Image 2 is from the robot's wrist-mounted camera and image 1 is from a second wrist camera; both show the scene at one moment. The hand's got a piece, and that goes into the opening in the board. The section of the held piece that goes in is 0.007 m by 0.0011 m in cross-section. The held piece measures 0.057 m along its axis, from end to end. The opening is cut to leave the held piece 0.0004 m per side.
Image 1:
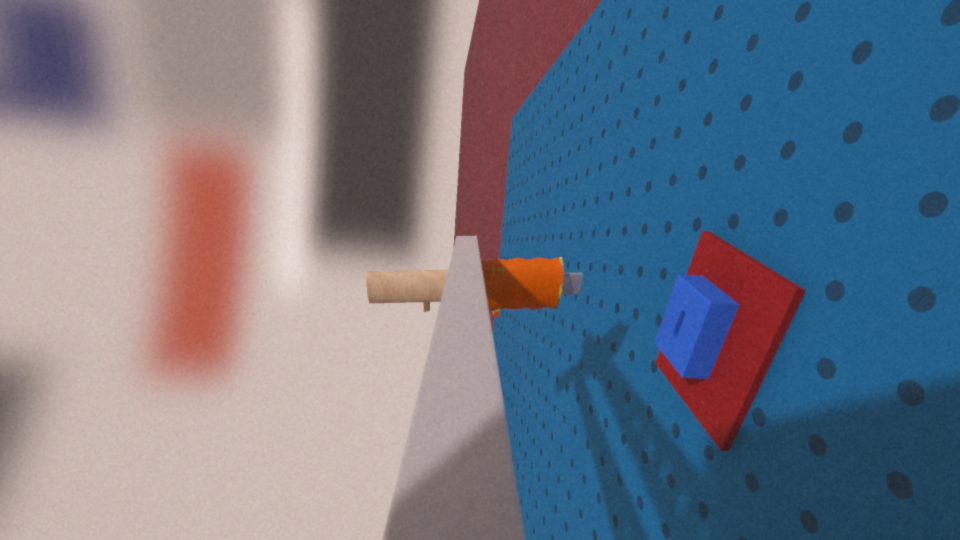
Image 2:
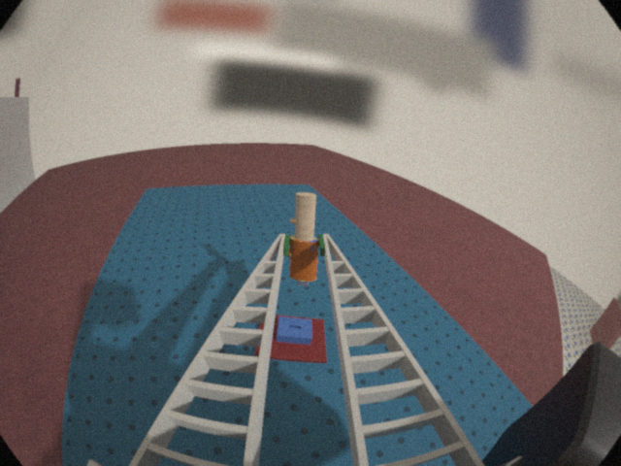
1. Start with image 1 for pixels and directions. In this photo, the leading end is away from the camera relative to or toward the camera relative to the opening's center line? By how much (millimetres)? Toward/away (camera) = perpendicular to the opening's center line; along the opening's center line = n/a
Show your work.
Image 1: leading end at (580, 283), opening at (678, 324)
Image 2: leading end at (302, 285), opening at (295, 326)
Let g be the gap along the axis, d the offset away from image 1's camera, and s the offset downward in image 1
s ≈ -8.7 mm
In image 1 it looks 24.7 mm out along the axis: 0.84 g + 0.54 d + 0.02 s = 24.7
In image 2 it looks -0.3 mm across the axis (right is positive): -0.55 d - 0.83 s = -0.3
Solving: g = 20.8 mm, d = 13.7 mm
Answer: 13.7 mm away
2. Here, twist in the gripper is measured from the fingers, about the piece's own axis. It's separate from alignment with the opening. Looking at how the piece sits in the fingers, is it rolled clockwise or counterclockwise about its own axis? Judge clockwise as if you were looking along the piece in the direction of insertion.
clockwise
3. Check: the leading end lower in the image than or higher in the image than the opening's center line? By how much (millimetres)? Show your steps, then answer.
Leading end at (580, 283), opening at (678, 324)
Gap along the axis ≈ 20.8 mm
Pushed straight in, it lands at (651, 289)
Its miss has a component of 33.1 px up in the image
Scale that way ≈ 3.79 px/mm
Offset = 33.1 / 3.79 = 8.7 mm
Answer: 8.7 mm higher
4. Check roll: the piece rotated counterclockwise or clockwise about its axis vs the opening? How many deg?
9° clockwise
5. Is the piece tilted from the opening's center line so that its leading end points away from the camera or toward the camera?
toward
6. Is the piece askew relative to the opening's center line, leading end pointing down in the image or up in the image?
up
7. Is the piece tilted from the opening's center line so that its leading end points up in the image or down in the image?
up
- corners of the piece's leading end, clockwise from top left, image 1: (582, 271), (583, 274), (579, 294), (578, 292)
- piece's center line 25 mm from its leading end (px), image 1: (489, 285)
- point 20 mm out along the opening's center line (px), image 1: (602, 319)
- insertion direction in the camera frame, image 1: [0.99, 0.08, 0.15]
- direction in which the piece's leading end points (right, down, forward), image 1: [1.00, -0.02, 0.10]
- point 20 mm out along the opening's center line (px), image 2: (299, 305)
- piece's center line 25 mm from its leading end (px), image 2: (303, 250)
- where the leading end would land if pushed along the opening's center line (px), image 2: (298, 307)
